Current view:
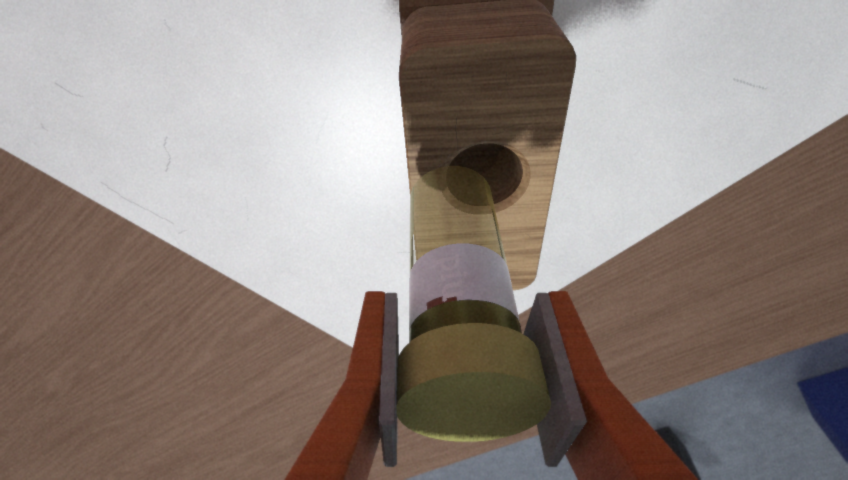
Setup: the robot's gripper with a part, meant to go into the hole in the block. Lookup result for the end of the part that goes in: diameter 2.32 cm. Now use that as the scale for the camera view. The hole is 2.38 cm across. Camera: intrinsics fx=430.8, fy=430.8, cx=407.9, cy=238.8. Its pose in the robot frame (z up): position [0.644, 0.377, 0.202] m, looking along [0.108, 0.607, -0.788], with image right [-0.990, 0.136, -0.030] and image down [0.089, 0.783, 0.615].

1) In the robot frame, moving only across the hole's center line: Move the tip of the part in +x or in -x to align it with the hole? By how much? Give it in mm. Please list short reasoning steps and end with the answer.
Move right ≈ 10.7 mm, along [-1.00, -0.06, 0.01]
Move away from the camera ≈ 4.3 mm, along [-0.06, 0.99, -0.10]
x: 10.7 × -1.0 + 4.3 × -0.06 = -11.0 mm
So: 11.0 mm -x
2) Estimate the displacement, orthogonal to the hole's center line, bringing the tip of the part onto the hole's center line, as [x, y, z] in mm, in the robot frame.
[-11.0, 3.7, -0.3]
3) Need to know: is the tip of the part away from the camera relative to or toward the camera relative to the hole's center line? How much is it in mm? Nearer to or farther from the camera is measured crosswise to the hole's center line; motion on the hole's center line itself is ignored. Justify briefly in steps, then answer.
Tip at (450, 197), hole at (484, 180)
Gap along the axis ≈ 11.6 mm
Pushed straight in, it lands at (448, 174)
Its miss has a component of 11.4 px toward the camera
Scale that way ≈ 2.65 px/mm
Offset = 11.4 / 2.65 = 4.3 mm
So: 4.3 mm toward
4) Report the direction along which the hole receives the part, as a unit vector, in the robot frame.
[-0.01, -0.10, -1.00]
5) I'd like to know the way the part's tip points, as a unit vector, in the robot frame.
[0.01, -0.10, -0.99]
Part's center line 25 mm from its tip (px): (456, 261)
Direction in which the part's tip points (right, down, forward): [0.01, -0.69, 0.72]
